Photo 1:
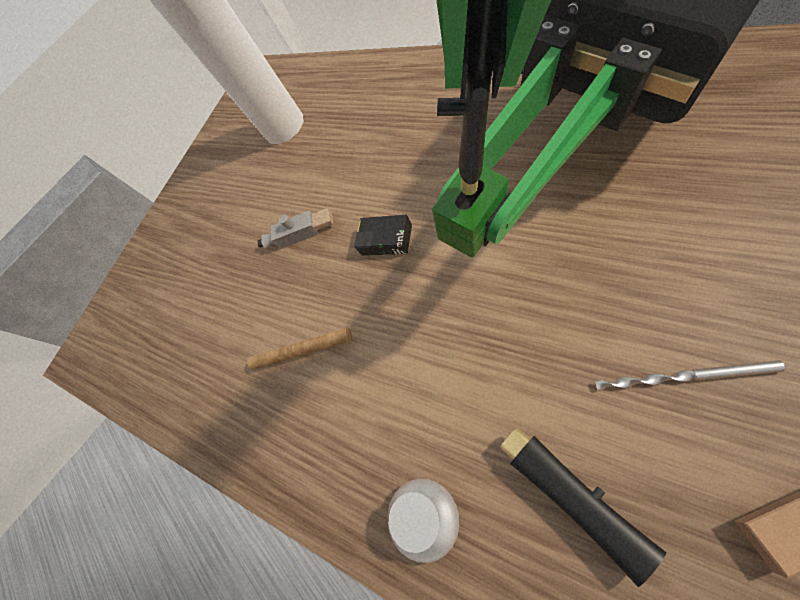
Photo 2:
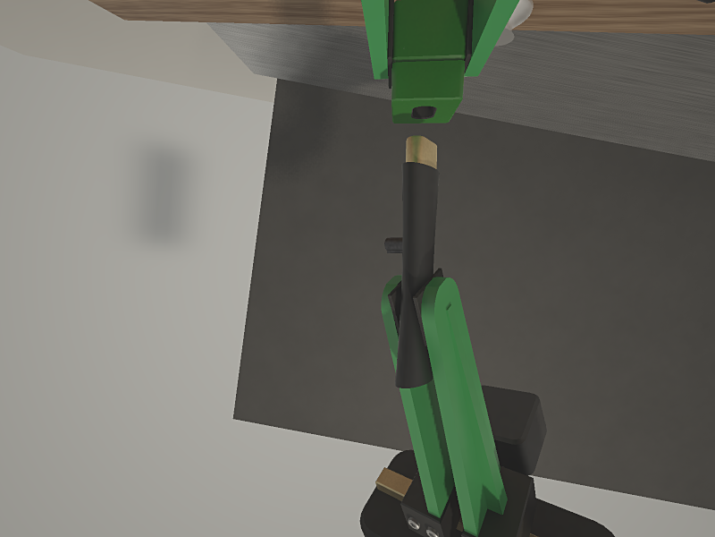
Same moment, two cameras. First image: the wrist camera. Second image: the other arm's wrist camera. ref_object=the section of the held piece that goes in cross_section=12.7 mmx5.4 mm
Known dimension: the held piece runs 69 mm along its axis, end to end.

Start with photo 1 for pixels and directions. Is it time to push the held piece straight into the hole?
No. Tilt the held piece's back end 5.2 deg left and 7.8 deg to the near side, pivoting on its leading end. Roll it 32.5 deg clockwise, as seen from its back end. Then guide it straight in.
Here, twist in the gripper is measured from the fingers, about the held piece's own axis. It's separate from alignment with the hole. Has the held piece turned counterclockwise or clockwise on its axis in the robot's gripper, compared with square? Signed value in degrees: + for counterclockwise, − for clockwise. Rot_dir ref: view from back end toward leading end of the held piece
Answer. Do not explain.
0.0
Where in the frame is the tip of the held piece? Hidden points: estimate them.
(469, 181)
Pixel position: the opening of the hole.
(469, 194)
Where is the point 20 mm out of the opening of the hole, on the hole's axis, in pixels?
(468, 158)
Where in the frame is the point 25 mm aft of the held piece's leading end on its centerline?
(474, 120)
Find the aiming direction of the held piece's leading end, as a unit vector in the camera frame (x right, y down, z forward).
[0.09, 0.45, 0.89]
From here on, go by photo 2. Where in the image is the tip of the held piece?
(422, 142)
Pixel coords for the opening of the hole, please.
(423, 113)
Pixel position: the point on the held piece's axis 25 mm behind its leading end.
(419, 228)
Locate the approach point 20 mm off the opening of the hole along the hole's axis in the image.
(420, 184)
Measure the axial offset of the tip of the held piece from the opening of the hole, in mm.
8
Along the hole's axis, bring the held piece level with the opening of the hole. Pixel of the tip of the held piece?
(423, 113)
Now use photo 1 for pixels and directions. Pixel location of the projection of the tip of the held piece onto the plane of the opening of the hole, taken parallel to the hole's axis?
(469, 194)
